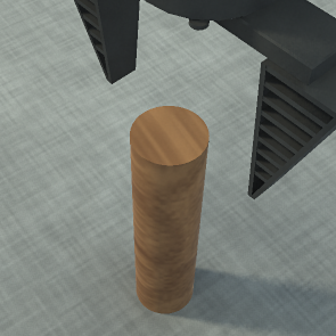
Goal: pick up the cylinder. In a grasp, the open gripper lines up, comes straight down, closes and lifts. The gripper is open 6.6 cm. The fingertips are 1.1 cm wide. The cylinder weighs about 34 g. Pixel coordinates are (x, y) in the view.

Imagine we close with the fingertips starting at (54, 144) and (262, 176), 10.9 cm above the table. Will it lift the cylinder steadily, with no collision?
No
